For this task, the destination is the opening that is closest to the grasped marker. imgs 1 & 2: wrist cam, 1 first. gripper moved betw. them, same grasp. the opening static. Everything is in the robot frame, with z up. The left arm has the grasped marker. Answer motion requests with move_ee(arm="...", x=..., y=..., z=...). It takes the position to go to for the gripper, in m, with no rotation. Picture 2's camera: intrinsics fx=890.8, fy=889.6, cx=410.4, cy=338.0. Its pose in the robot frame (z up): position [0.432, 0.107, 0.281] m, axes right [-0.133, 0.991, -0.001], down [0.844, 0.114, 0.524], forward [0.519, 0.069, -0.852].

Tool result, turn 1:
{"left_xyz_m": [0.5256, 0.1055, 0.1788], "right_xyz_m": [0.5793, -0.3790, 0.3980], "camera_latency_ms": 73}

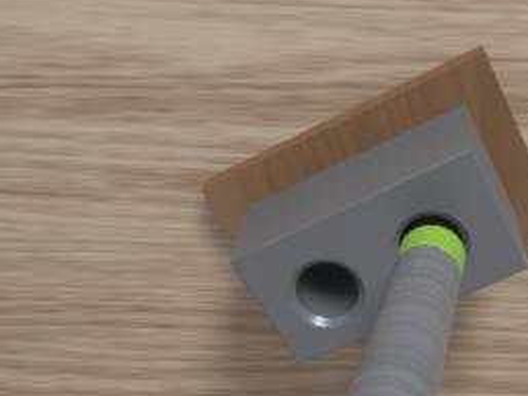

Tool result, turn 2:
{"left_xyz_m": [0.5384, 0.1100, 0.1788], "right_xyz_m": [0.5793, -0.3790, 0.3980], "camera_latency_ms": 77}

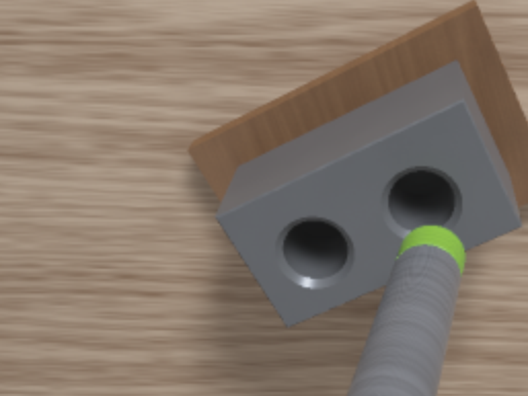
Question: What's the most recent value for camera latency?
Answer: 77 ms
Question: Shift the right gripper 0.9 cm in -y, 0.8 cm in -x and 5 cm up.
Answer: move_ee(arm="right", x=0.5713, y=-0.3880, z=0.4480)
